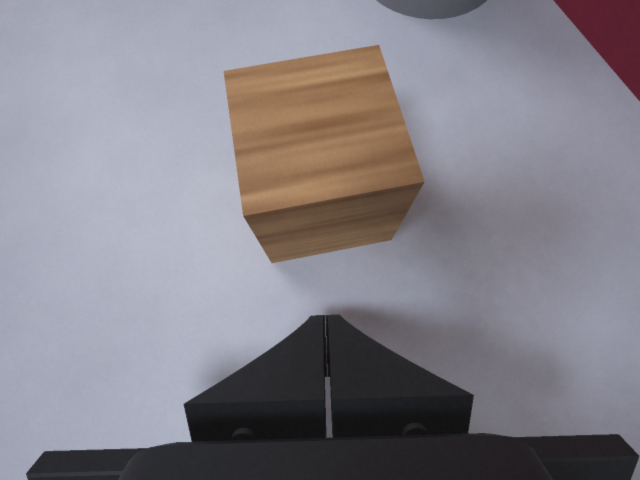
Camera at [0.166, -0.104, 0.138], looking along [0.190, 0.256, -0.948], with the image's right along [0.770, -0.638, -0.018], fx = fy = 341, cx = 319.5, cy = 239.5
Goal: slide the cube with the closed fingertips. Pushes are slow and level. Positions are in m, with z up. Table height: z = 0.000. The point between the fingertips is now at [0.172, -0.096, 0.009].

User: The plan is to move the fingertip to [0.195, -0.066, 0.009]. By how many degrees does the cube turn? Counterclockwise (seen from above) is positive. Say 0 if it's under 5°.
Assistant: 0
